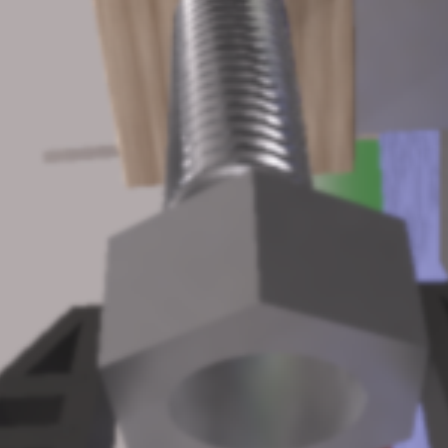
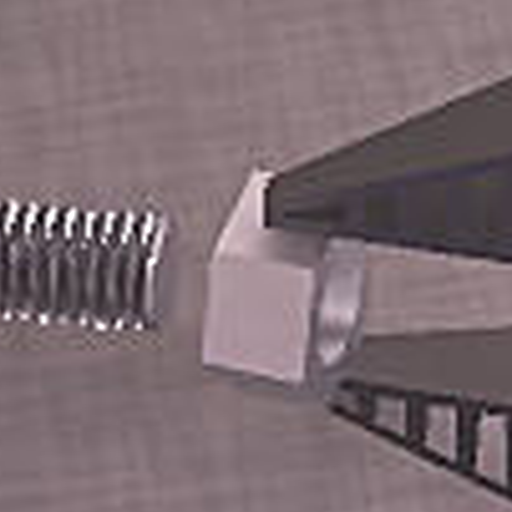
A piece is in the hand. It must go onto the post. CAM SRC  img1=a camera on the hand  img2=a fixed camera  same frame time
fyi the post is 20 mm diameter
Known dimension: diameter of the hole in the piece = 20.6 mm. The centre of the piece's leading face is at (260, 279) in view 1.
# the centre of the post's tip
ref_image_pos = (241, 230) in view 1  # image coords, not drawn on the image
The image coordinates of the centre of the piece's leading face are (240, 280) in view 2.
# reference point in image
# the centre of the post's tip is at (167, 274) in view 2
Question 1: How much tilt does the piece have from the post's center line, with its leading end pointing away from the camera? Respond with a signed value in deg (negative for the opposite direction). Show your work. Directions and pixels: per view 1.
If it were straight, the piece would be seen about 43° from end-on
It's seen about 52° from end-on
Its tail end leans 52 - 43 = 9° away from the camera, so its leading end points toward the camera
Answer: -9
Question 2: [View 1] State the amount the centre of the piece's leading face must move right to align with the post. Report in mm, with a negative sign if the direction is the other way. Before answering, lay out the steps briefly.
Leading end at (260, 279), post at (241, 230)
Gap along the axis ≈ 11.3 mm
Pushed straight on, it lands at (256, 216)
Its miss has a component of 16.0 px right
Scale that way ≈ 8.09 px/mm
Offset = 16.0 / 8.09 = 2.0 mm
Answer: -2.0
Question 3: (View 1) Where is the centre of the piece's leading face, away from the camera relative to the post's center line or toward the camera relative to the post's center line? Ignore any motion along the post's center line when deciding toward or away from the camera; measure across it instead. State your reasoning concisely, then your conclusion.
View 1: leading end at (260, 279), post at (241, 230)
View 2: leading end at (240, 280), post at (167, 274)
Let g be the gap along the axis, d the offset away from view 1's camera, and s the offset to the right in view 1
s ≈ 2.0 mm
In view 1 it looks 5.6 mm out along the axis: 0.65 g + 0.76 d - 0.01 s = 5.6
In view 2 it looks 11.7 mm out along the axis: 0.98 g - 0.14 d + 0.14 s = 11.7
Solving: g = 11.3 mm, d = -2.3 mm
Answer: Toward
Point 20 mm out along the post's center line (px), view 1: (246, 348)
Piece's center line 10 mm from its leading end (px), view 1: (264, 351)
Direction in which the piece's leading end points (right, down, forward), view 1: [-0.01, -0.78, 0.62]
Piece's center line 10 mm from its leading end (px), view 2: (299, 292)
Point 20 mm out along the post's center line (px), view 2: (290, 286)
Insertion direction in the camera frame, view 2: [-0.96, -0.09, 0.25]
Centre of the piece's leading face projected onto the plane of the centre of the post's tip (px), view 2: (171, 273)
